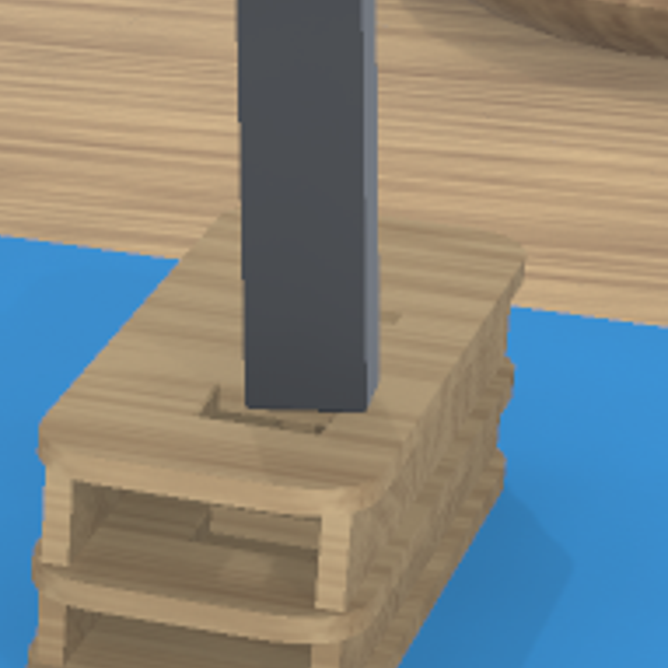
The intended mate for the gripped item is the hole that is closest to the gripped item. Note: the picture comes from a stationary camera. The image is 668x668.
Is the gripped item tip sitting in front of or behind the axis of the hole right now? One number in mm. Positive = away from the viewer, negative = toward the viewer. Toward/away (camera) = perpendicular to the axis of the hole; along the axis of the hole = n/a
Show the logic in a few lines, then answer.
Lower end at (312, 397), hole at (268, 408)
Gap along the axis ≈ 0.7 mm
Pushed straight in, it lands at (312, 403)
Its miss has a component of 7.9 px away from the viewer
Scale that way ≈ 3.45 px/mm
Offset = 7.9 / 3.45 = 2.3 mm
So: 2.3
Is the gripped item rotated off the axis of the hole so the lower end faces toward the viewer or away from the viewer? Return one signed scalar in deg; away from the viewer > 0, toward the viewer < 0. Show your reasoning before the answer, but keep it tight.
If it were straight, the gripped item would be seen about 69° from end-on
It's seen about 70° from end-on
Its top leans 70 - 69 = 1° away from the viewer, so its lower end points toward the viewer
So: -1
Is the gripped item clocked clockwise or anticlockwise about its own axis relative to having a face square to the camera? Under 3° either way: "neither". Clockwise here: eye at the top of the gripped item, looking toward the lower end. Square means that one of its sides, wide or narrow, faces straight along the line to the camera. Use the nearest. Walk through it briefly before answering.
Across its lower end, its midline runs from (256, 395) to (368, 399)
Square to the camera, that would run from (256, 399) to (369, 396)
So it's rolled about 9° clockwise
So: Clockwise
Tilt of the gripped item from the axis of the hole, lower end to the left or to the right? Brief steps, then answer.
Lower end at (312, 397)
30 mm back along its center line: (308, 126)
If it were straight, that would be at (333, 128)
The difference has a component of 24.8 px to the left
At about 9.78 px/mm, that's 24.8 / 9.78 = 2.5 mm
Its top leans asin(2.5 / 30) = 5° that way, so its lower end points to the right
So: Right
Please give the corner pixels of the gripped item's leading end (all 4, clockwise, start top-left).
(263, 382), (374, 386), (363, 413), (250, 409)
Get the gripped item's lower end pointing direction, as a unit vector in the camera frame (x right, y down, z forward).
[0.08, 0.92, 0.39]
